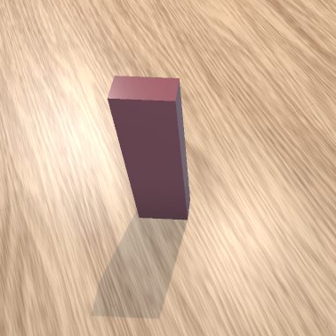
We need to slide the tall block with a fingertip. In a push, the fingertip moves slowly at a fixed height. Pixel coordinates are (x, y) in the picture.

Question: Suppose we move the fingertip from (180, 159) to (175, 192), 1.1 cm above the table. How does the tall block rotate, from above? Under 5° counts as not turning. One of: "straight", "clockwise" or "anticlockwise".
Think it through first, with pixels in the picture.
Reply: In the picture, it goes mostly down.
The center of mass is at (156, 158). Projected to the push's height, it's at (163, 197).
The push's line passes right of the center of mass.
Pushing down, right of the center of mass, turns it clockwise.
Answer: clockwise
